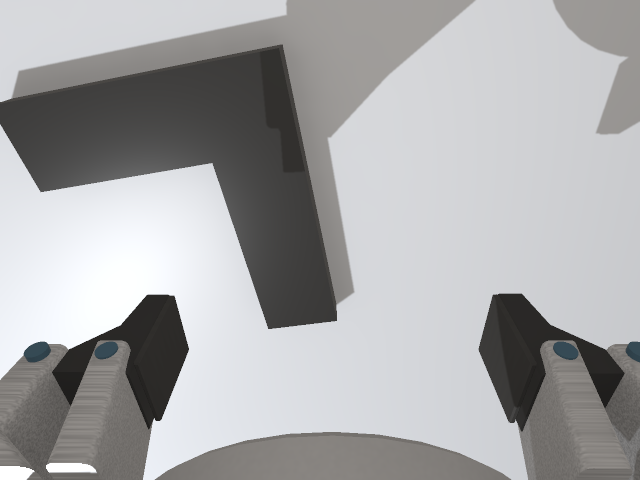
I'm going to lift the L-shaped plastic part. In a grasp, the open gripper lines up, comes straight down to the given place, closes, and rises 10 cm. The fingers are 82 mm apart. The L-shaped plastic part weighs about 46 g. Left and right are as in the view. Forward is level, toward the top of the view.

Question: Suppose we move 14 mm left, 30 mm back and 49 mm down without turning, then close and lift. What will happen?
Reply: It's held firmly, and lifts cleanly.

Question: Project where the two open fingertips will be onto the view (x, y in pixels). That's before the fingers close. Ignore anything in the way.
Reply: (198, 293) and (394, 292)

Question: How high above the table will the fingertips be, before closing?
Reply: 6 mm
